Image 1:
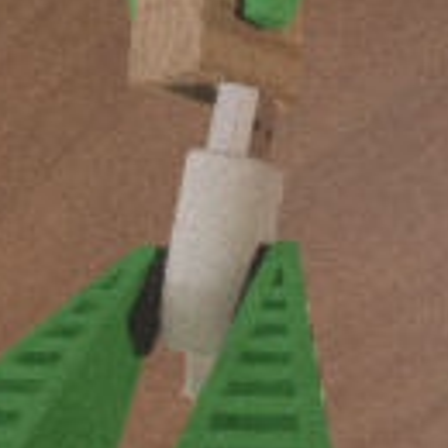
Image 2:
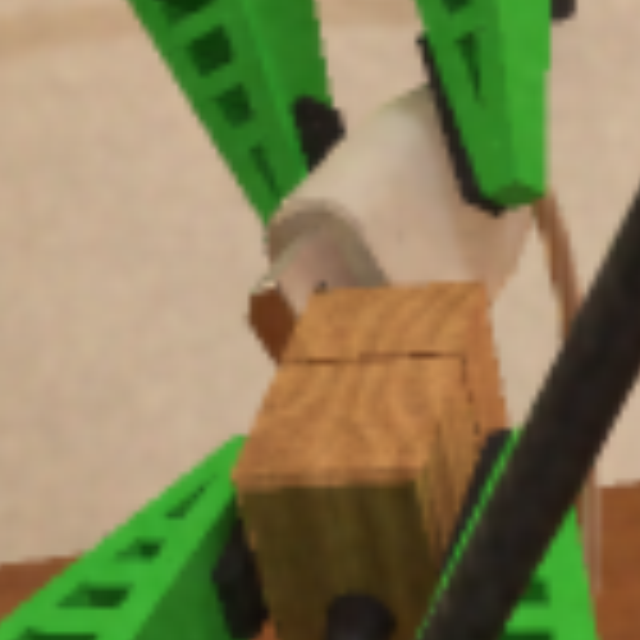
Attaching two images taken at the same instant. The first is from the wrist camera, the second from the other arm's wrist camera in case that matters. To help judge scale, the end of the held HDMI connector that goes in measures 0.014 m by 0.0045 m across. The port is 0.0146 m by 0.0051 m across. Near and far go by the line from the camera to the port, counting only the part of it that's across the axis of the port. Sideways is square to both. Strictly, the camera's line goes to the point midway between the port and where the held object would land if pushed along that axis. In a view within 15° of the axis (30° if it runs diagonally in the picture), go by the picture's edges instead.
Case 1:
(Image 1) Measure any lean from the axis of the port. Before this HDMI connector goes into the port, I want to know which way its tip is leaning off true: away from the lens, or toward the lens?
Toward the lens

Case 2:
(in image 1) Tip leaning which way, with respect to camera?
Toward the camera.

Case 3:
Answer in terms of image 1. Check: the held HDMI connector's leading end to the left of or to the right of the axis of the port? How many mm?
5.0 mm right

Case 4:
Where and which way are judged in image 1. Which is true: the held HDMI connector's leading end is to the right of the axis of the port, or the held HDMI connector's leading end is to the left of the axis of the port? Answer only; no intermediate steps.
right

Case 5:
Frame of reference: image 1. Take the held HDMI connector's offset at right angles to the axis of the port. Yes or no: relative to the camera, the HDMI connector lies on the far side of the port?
No

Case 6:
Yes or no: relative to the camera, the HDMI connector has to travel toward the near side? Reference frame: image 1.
No

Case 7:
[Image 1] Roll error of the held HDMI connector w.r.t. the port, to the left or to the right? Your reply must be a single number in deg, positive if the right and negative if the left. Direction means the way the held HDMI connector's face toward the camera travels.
23

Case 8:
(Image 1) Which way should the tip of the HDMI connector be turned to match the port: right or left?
Left

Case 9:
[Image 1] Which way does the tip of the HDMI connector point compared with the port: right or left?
Right
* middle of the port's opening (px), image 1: x=215, y=98
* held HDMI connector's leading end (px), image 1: x=253, y=94
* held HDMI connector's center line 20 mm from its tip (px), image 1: x=223, y=247
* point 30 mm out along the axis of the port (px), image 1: x=208, y=317
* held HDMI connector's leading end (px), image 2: x=302, y=368
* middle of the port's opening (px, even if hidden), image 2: x=424, y=414
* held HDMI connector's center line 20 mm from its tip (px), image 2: x=403, y=240
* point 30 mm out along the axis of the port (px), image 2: x=486, y=225
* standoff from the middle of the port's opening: 2.0 mm
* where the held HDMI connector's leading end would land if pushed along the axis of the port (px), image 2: x=295, y=382
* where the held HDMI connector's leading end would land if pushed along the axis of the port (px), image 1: x=253, y=80

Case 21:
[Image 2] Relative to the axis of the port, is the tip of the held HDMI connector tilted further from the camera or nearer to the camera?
further
